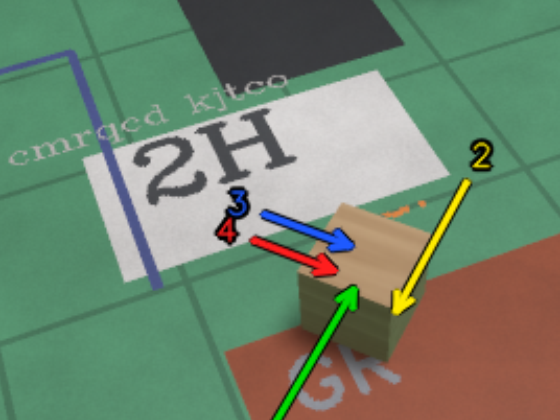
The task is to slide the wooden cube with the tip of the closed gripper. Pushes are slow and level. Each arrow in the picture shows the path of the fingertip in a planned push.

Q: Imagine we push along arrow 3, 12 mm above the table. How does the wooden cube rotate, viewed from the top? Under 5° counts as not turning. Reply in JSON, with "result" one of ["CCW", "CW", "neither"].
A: {"result": "CW"}
